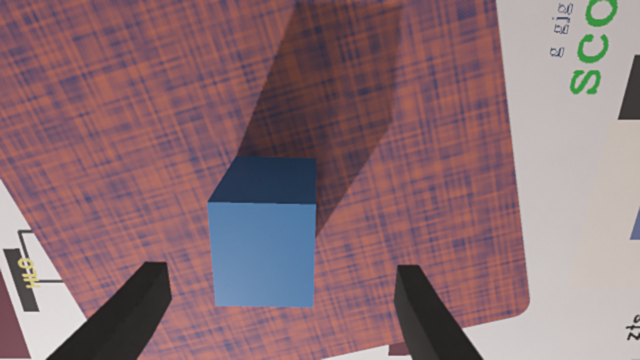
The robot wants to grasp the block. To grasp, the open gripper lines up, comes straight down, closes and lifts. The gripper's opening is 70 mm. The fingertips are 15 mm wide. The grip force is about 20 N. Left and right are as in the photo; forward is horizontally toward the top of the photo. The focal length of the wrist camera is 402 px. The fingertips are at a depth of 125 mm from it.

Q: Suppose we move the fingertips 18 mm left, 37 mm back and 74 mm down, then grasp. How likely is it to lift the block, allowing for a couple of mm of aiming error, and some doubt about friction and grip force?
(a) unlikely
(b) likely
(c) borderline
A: c
